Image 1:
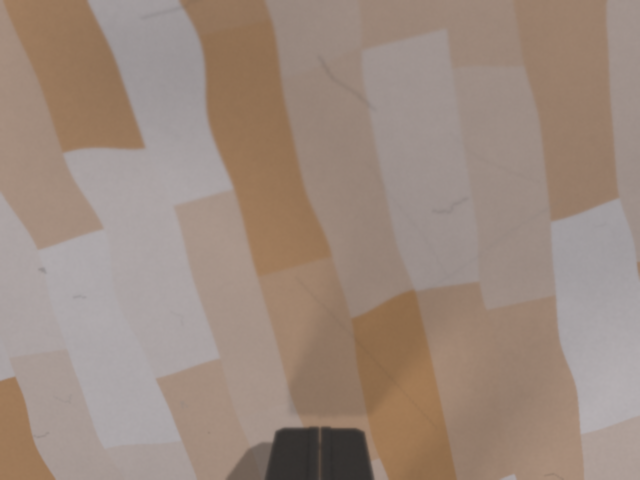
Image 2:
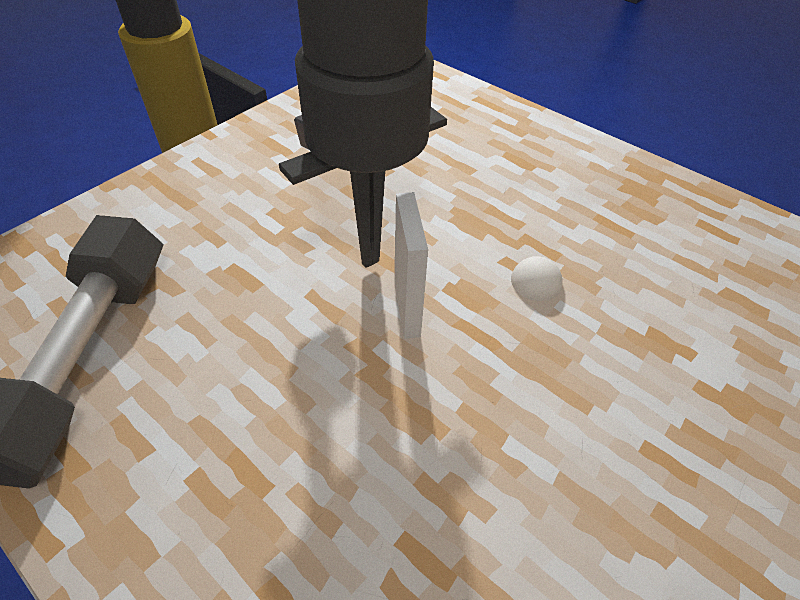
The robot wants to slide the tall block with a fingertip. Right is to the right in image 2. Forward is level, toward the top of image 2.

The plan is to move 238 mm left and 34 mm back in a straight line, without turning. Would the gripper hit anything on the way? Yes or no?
Yes
